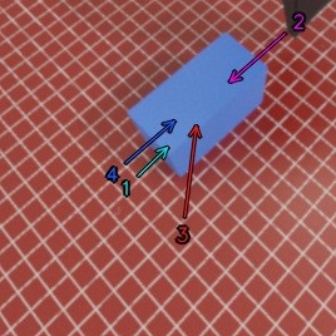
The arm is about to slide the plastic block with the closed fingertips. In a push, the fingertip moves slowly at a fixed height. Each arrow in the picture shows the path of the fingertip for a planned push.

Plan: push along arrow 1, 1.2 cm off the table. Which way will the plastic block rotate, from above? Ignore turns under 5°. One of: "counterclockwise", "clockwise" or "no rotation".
no rotation
